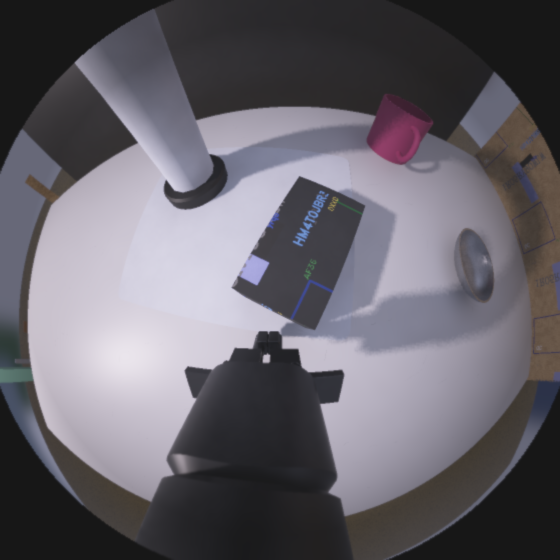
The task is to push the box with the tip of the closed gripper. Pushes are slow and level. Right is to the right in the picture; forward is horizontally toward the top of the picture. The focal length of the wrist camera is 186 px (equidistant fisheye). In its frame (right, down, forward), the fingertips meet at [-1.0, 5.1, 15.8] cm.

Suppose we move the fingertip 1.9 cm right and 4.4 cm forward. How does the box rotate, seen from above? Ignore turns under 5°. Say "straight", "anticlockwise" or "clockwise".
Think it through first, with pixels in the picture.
The push goes from [268, 337] to [290, 288].
In the picture, it goes mostly up.
The center of mass is at [303, 250]. Projected to the push's height, it's at [302, 254].
The push's line passes through the center of mass.
Pushing up, through the center of mass, slides it with almost no turn.
Answer: straight
